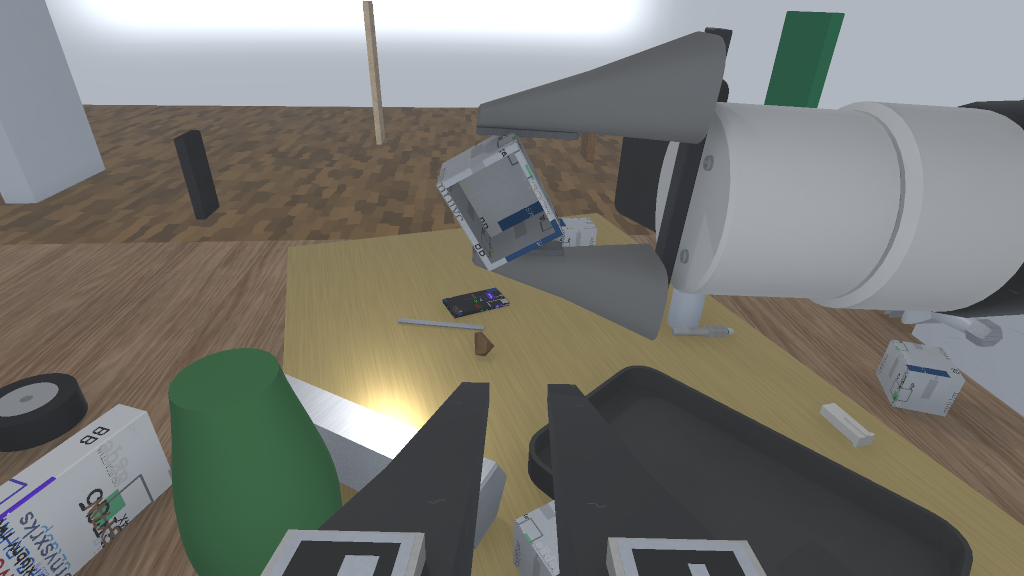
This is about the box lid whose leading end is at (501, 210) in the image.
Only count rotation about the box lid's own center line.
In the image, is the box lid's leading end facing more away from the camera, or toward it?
toward

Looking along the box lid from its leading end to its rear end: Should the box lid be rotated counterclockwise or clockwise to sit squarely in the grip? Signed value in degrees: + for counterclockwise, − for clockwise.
-31

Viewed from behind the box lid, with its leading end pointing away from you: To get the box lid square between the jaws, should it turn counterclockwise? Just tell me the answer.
yes

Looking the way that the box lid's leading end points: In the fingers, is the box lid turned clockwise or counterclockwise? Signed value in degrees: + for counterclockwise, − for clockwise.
-31

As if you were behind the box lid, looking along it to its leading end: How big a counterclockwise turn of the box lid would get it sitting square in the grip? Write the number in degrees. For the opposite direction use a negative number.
31
